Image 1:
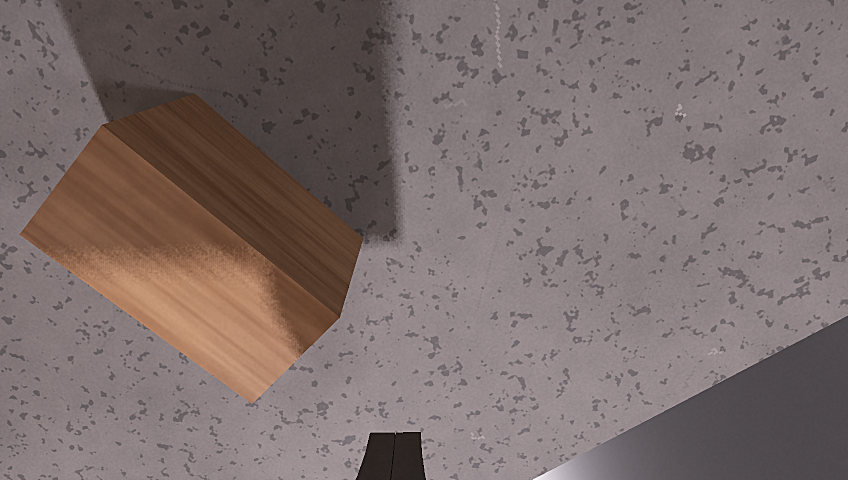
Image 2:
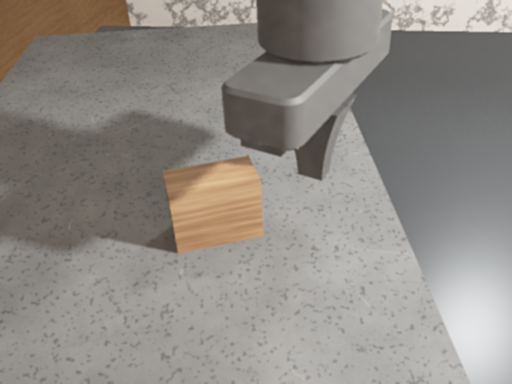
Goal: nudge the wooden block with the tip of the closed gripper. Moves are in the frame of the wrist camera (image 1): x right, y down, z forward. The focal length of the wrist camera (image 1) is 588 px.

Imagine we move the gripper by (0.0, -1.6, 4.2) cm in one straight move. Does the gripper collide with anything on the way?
Yes
